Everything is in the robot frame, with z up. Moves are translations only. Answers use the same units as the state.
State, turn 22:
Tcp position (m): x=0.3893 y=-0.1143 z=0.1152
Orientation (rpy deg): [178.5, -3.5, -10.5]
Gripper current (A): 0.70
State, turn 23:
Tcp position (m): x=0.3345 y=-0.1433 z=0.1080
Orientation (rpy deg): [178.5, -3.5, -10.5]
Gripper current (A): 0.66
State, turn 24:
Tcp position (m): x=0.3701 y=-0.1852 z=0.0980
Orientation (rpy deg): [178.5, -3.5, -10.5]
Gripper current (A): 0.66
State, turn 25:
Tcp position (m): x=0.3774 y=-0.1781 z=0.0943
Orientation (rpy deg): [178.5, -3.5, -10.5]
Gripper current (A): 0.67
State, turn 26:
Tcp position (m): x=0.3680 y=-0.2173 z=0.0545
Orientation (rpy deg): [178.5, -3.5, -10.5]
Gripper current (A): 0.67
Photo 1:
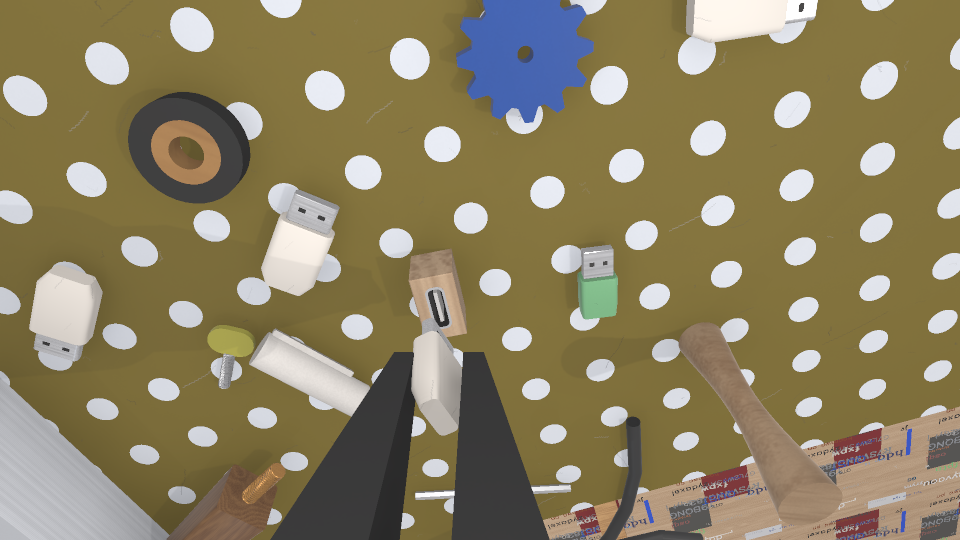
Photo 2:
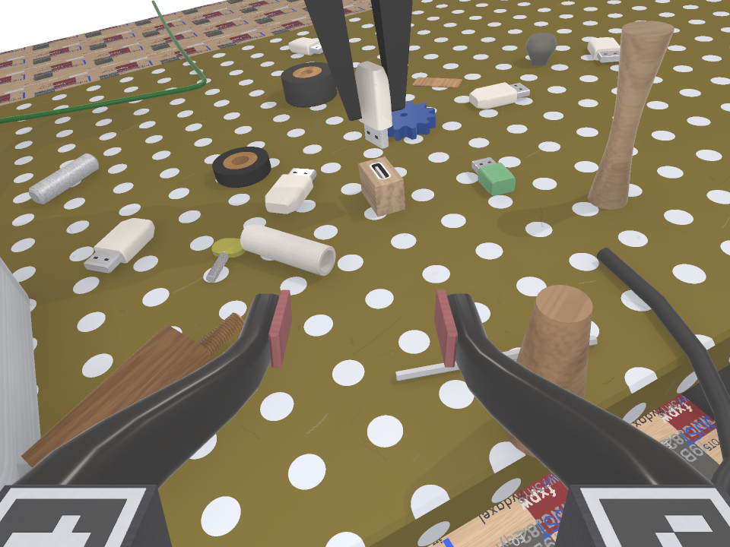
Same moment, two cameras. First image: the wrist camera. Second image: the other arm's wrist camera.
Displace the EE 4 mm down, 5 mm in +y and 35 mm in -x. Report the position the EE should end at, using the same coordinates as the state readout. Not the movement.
x=0.3330 y=-0.2123 z=0.0505

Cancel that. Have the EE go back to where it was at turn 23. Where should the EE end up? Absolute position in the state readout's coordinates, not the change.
x=0.3345 y=-0.1433 z=0.1080

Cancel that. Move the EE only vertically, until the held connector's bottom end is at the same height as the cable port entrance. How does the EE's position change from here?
x=0.0000 y=0.0000 z=-0.0173
